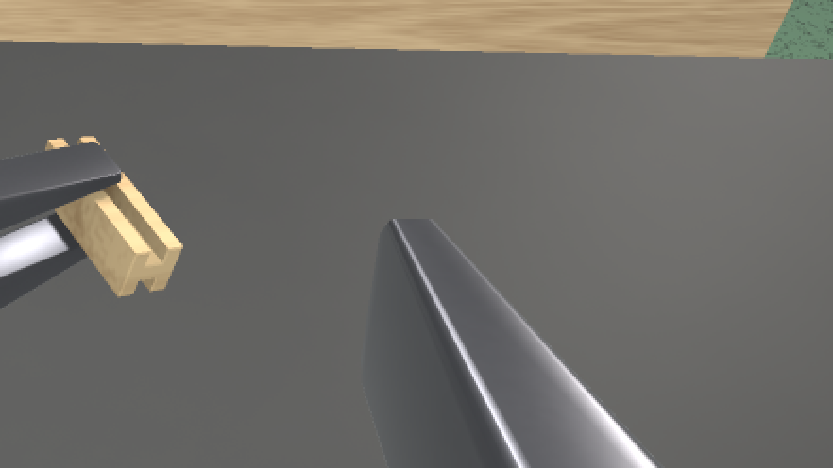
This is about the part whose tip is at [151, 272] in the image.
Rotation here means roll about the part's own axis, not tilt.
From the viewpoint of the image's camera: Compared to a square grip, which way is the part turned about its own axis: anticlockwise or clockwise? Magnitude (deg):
19.7 degrees clockwise
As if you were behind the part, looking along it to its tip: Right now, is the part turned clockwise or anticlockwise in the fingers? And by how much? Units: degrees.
19.7 degrees anticlockwise
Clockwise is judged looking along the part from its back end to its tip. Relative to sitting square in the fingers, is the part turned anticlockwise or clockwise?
anticlockwise
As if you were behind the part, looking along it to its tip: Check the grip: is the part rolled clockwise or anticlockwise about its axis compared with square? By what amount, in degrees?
19.7 degrees anticlockwise
